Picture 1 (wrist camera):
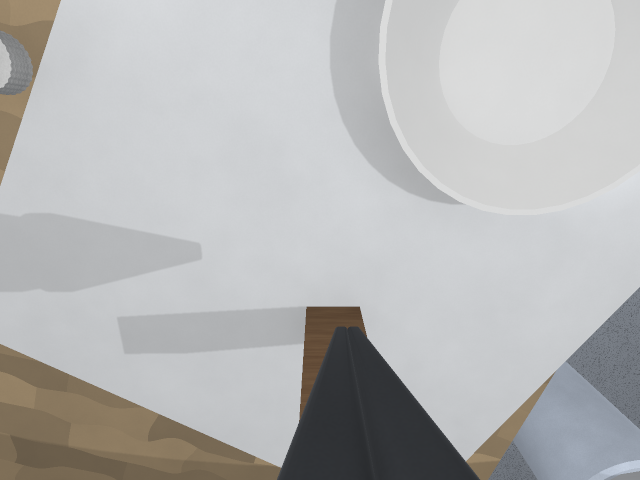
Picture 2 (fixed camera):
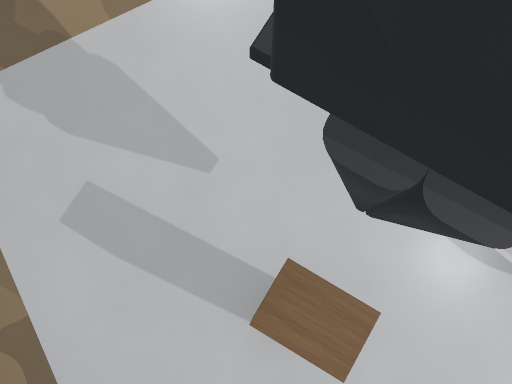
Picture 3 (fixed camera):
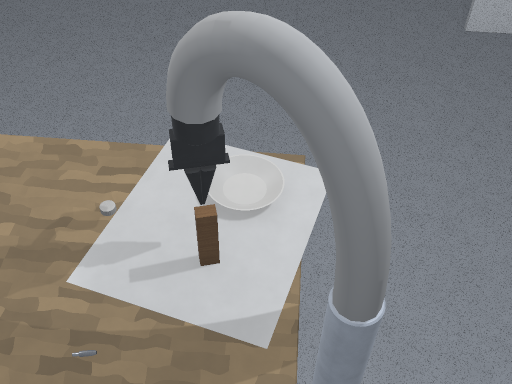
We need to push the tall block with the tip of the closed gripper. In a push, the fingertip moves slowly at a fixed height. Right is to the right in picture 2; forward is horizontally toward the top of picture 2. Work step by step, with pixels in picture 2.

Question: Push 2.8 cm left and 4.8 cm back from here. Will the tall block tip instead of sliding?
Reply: Center of mass: (300, 315)
Path: (369, 203) to (298, 329)
The push is 8.9 cm up, and the edge of the base is 1.2 cm past the center of mass.
Tipping takes table friction over about 0.1, and most tables have more.
Answer: Yes
